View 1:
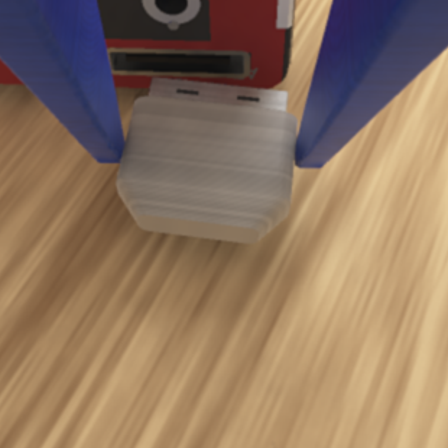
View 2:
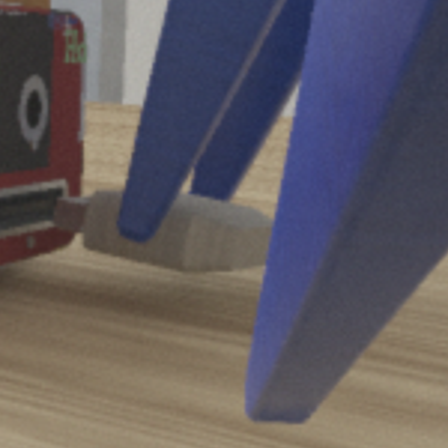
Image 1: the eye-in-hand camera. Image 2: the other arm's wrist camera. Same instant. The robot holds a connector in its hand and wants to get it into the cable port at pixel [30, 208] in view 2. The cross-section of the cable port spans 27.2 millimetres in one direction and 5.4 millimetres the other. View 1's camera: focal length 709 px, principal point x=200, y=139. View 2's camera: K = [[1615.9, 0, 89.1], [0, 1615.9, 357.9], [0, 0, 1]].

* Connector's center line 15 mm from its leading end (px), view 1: x=209, y=156
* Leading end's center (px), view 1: x=219, y=90
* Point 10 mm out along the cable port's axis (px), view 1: x=171, y=99
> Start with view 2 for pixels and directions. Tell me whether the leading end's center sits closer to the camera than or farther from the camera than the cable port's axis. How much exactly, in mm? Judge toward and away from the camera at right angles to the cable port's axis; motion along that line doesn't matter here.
9 mm farther
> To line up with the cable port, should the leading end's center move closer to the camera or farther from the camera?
Closer
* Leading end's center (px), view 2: x=90, y=209
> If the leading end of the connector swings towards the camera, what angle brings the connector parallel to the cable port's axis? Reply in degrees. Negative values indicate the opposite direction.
3.2
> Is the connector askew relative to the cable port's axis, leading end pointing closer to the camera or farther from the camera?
Farther
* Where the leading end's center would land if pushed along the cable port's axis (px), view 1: x=221, y=65
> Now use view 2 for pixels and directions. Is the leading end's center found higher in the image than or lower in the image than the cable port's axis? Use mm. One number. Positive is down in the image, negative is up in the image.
0
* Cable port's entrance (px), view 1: x=177, y=63
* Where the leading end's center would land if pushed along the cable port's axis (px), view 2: x=52, y=206
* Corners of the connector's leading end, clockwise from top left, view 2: x=56, y=196, x=126, y=194, x=121, y=221, x=51, y=226
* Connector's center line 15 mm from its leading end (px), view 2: x=172, y=228
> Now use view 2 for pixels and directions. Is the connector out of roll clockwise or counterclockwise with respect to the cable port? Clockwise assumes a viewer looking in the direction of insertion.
Clockwise
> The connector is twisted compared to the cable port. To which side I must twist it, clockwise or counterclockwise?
Counterclockwise
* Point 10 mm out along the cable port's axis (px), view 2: x=87, y=212
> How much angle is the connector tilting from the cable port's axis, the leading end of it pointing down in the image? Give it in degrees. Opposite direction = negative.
-7.3
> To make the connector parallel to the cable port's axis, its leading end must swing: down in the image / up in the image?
Down
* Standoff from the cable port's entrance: 7 mm
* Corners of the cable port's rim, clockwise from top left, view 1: x=108, y=51, x=244, y=55, x=244, y=74, x=112, y=70
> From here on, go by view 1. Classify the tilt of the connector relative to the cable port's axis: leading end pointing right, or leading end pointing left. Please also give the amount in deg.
3.0° right
